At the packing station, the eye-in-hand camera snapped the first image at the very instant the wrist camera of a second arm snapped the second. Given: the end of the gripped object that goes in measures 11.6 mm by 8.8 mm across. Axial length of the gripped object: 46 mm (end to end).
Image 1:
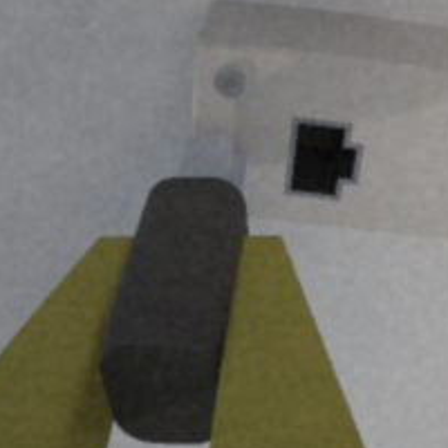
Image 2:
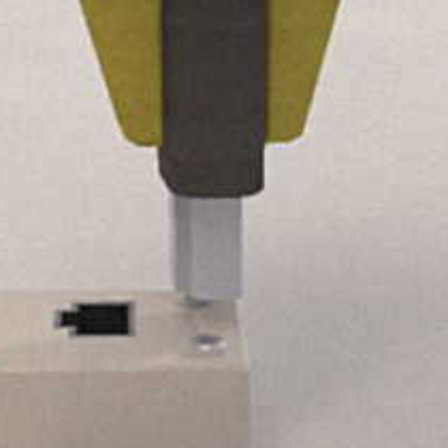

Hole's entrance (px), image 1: (317, 160)
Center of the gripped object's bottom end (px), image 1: (214, 168)
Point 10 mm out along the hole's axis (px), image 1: (315, 195)
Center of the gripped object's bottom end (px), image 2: (211, 286)
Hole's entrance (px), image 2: (102, 319)
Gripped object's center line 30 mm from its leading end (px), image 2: (209, 72)
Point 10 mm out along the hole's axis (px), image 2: (99, 251)
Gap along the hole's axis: 5 mm
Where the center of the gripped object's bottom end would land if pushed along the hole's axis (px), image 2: (212, 317)
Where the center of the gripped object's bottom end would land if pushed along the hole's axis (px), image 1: (218, 152)
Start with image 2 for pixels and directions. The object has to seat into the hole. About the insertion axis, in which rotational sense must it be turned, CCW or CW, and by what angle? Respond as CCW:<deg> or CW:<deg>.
CW:8
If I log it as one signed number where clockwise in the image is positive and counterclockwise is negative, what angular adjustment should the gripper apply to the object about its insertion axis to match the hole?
8°
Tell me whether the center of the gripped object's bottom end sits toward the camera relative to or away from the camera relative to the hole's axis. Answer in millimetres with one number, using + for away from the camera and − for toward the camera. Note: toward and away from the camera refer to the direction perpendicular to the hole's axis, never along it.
1
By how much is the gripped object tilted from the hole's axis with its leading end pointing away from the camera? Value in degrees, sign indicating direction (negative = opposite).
-2
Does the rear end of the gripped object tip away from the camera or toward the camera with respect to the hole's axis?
Away
